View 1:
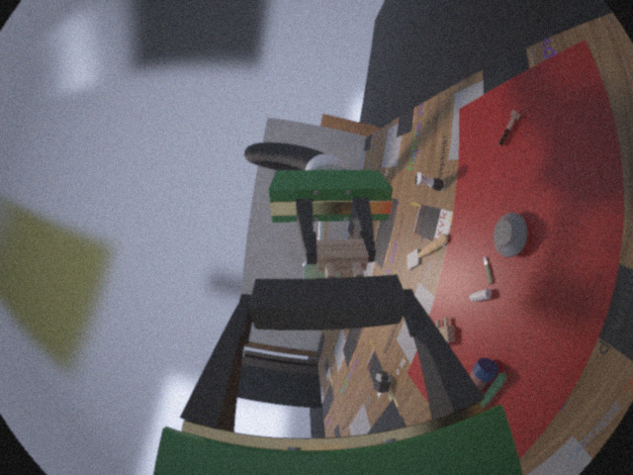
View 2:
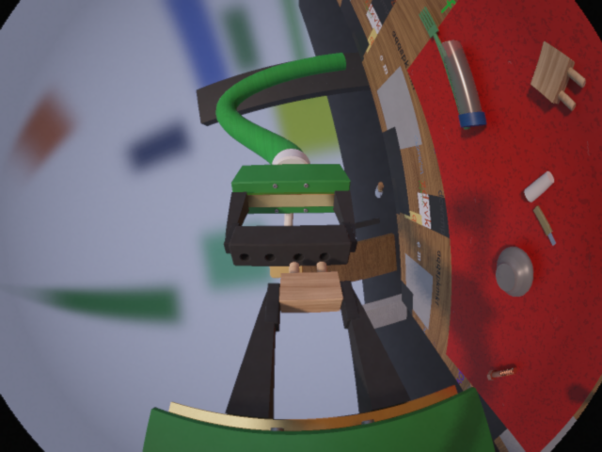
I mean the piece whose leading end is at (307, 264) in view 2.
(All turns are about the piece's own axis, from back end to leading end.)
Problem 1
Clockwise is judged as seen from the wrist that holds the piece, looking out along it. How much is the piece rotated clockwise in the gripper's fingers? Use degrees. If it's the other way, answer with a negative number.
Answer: 0.0

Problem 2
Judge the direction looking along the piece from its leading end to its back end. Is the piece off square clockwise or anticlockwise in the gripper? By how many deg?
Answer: 0.0°
